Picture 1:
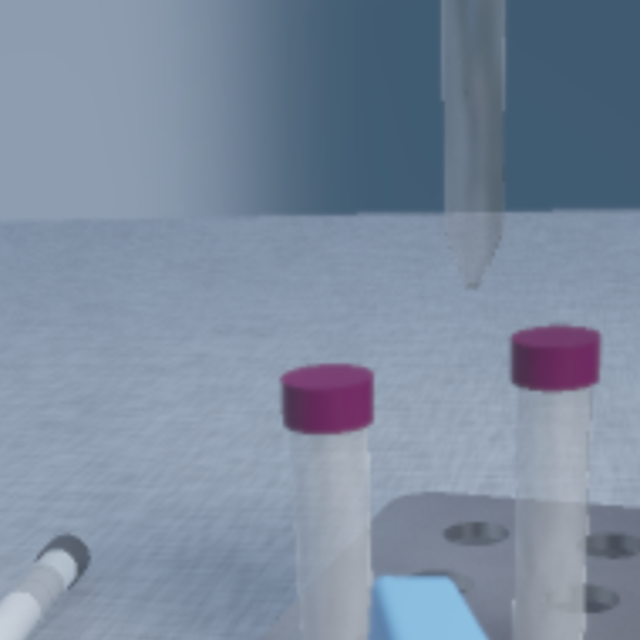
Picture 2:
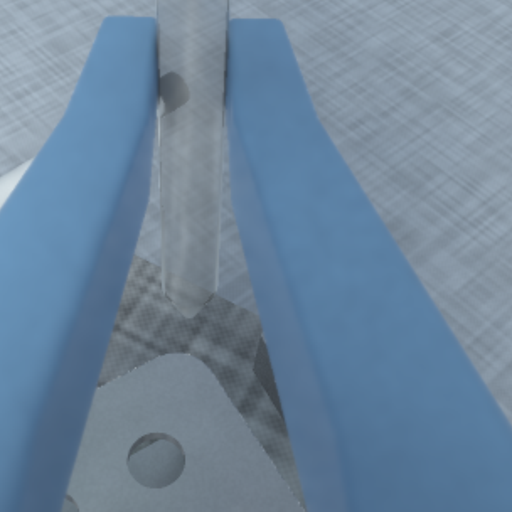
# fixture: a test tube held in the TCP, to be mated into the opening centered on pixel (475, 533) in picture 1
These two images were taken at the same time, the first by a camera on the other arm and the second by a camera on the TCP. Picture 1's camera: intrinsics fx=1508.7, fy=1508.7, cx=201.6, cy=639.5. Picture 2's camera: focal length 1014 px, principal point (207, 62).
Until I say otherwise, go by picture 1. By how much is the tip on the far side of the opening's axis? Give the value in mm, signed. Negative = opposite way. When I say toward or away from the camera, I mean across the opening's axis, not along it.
9.8
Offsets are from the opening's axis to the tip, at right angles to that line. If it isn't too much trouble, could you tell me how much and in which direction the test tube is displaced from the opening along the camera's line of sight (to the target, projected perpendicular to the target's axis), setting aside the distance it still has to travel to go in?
9.8 mm away from the camera
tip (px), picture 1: (473, 286)
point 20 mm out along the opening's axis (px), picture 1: (476, 427)
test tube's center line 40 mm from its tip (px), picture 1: (474, 41)
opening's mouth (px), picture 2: (156, 459)
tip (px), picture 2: (189, 312)
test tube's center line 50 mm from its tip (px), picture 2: (191, 124)
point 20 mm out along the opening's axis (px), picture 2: (154, 411)
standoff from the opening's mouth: 42.6 mm
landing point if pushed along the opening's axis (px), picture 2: (187, 426)
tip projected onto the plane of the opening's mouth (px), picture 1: (473, 514)
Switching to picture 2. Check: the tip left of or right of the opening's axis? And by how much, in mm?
right, 6.6 mm
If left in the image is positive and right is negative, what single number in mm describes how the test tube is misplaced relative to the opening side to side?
-6.6 mm
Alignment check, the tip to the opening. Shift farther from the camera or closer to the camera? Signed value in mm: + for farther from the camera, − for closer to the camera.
-7.3
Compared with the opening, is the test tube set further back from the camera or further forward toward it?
Further back
